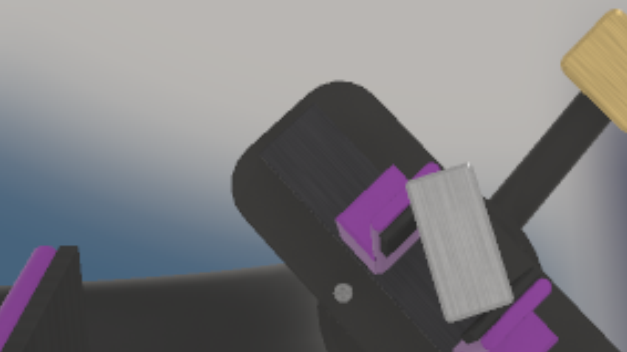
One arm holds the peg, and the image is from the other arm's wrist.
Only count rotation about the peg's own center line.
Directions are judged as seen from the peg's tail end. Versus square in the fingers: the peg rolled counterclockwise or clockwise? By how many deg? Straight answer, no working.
counterclockwise, 27°
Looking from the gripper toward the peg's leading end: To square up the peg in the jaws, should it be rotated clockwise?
yes
